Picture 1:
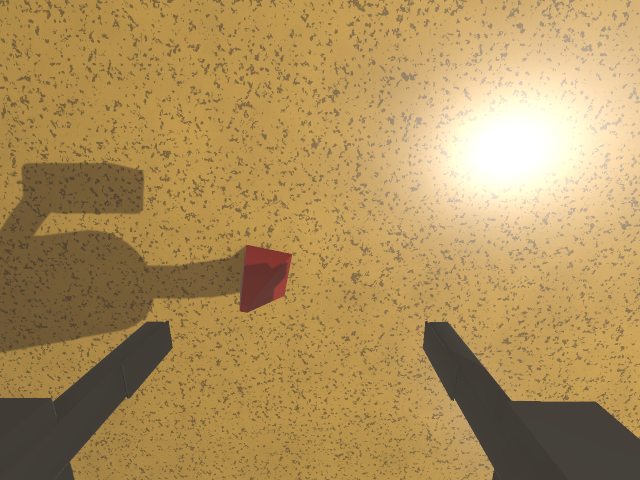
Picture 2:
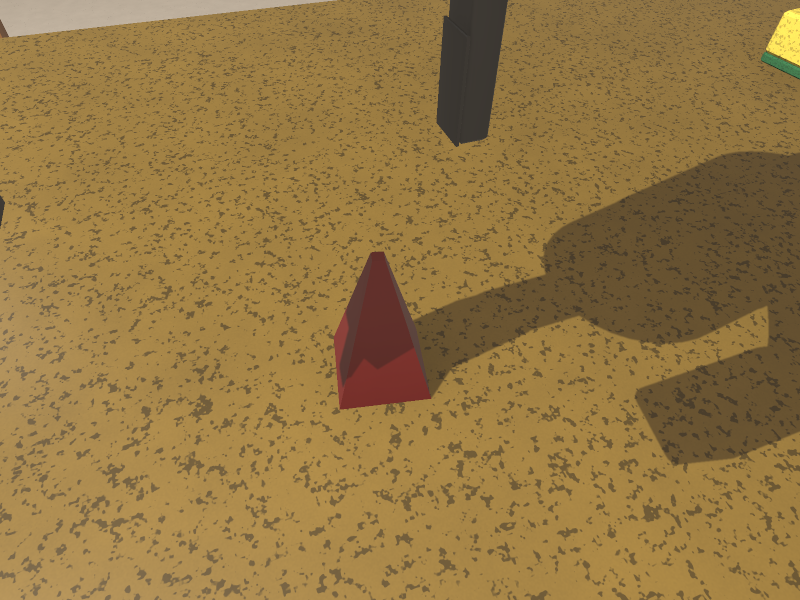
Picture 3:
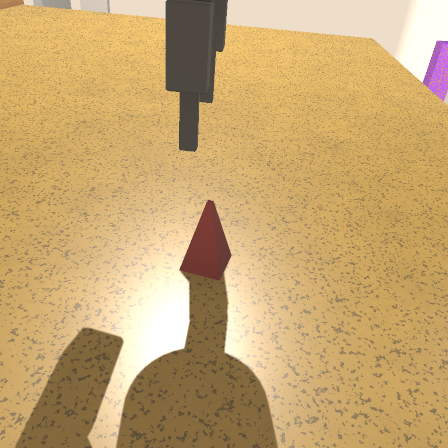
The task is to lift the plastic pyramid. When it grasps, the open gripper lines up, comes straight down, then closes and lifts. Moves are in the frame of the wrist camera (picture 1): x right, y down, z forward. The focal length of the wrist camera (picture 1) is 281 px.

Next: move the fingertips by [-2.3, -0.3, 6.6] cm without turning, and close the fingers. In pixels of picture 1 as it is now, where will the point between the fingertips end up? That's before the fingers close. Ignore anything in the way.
[266, 290]

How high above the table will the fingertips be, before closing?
3.7 cm

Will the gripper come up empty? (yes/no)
no
